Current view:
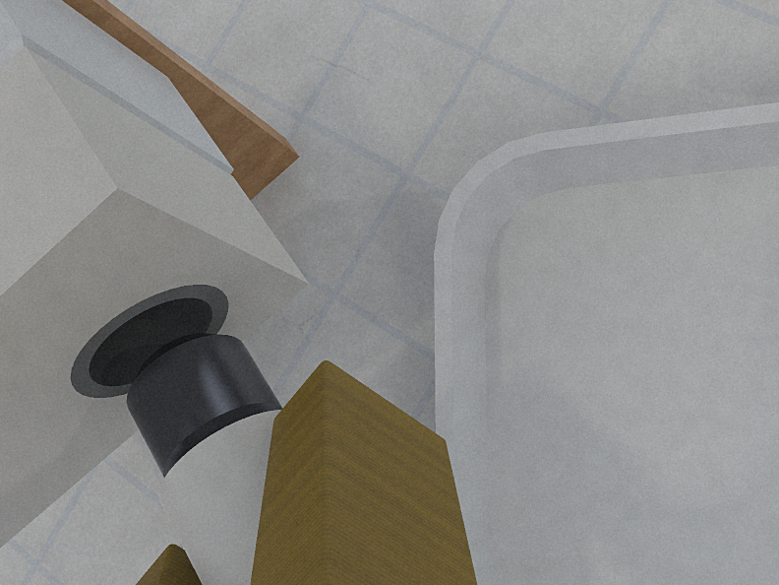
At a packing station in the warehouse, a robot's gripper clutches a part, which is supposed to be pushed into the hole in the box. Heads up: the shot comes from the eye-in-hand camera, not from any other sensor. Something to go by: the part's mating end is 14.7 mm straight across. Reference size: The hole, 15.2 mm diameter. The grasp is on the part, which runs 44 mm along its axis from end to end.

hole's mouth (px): (152, 342)
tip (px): (179, 363)
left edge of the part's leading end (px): (139, 385)
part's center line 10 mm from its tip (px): (218, 432)
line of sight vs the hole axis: 64 deg
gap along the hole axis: 2.1 mm
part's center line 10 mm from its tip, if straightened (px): (223, 433)
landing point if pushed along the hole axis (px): (170, 349)
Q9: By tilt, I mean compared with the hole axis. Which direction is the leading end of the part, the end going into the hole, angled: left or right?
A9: right
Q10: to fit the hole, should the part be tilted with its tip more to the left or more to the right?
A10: left
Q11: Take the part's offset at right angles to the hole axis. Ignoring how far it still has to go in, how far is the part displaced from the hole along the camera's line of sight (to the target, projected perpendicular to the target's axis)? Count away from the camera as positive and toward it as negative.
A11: +3.8 mm
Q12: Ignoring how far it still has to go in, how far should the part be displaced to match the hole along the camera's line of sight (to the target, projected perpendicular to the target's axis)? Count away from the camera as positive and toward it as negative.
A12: -3.8 mm
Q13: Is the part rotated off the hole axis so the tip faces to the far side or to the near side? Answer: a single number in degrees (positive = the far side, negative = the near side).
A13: 5
